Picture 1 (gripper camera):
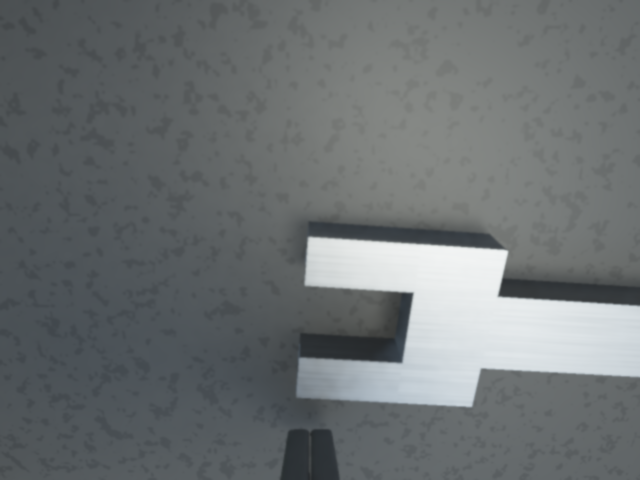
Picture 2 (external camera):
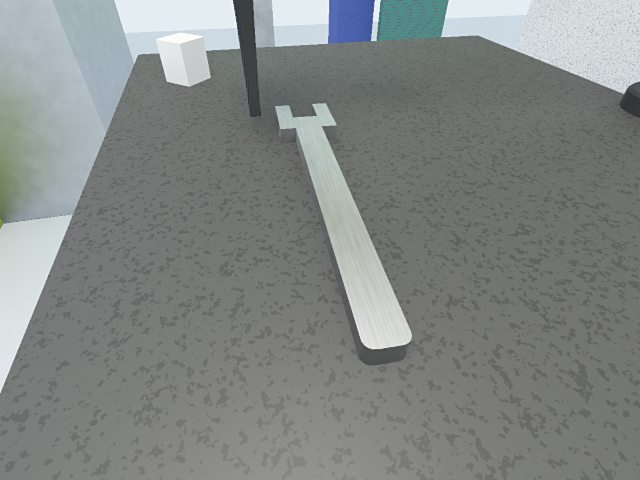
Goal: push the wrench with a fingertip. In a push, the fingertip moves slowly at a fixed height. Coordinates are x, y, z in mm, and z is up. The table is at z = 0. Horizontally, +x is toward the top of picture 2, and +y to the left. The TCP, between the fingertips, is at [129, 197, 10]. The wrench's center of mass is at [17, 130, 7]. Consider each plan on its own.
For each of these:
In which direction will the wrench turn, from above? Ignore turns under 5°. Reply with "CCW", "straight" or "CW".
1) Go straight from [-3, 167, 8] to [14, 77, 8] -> CCW
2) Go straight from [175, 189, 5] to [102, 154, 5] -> straight
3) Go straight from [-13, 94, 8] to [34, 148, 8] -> straight
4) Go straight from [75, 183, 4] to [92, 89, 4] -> CW
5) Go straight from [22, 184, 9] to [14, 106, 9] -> straight
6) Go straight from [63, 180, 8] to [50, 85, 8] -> CW
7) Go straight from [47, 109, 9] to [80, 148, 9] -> CCW
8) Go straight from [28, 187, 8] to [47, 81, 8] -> CW
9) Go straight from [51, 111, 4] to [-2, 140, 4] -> straight
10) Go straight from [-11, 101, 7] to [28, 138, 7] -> straight
